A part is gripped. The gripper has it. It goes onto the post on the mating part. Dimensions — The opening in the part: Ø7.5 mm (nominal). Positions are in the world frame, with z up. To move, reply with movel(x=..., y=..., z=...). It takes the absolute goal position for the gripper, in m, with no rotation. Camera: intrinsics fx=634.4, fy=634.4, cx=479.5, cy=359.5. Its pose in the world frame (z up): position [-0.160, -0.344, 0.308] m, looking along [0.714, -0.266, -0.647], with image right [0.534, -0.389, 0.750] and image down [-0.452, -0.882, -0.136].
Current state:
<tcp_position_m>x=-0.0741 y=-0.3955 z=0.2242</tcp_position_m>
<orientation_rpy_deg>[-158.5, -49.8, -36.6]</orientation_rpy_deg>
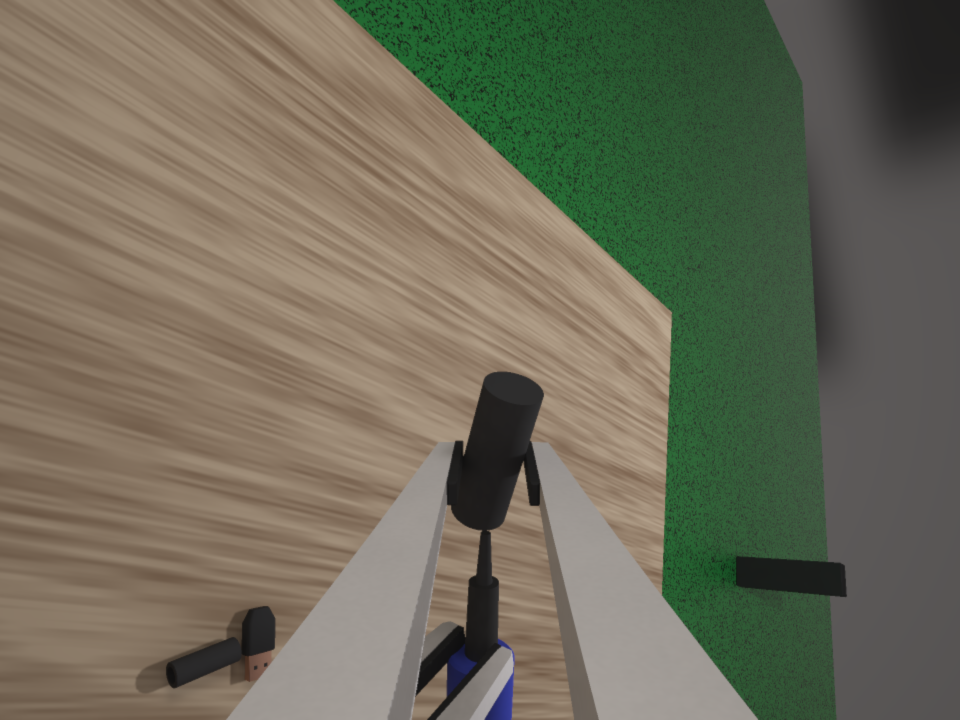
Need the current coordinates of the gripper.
x=-0.0741 y=-0.3955 z=0.2242

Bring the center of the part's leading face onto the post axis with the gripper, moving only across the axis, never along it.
movel(x=-0.0738, y=-0.3961, z=0.2260)
